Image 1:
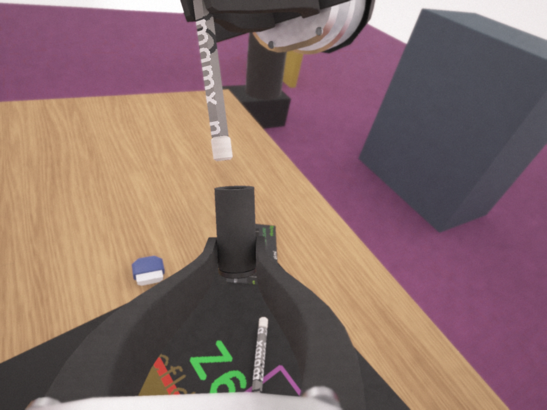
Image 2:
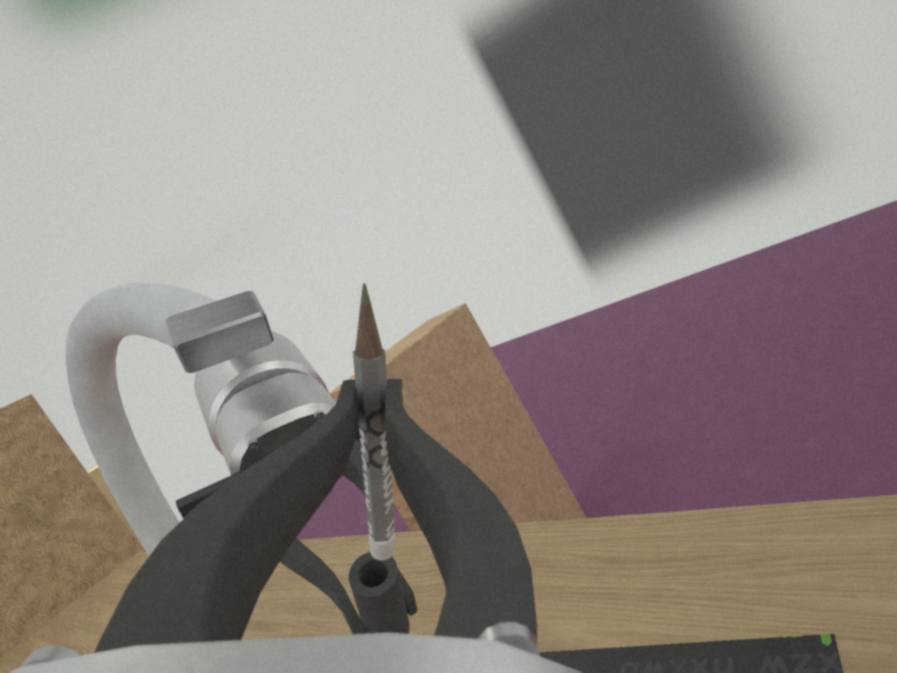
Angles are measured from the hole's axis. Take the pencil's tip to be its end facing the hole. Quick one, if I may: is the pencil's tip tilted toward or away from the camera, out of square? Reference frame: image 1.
Toward

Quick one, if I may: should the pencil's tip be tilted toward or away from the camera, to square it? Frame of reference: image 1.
Away

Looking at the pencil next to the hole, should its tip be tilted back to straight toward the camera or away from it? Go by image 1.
Its tip should be tilted back away from the camera.

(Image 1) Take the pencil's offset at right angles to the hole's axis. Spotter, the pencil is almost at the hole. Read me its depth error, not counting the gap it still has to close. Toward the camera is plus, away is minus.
-2.6 mm

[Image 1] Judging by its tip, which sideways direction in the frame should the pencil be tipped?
Left

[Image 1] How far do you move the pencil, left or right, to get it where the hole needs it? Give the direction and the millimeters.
4.1 mm right
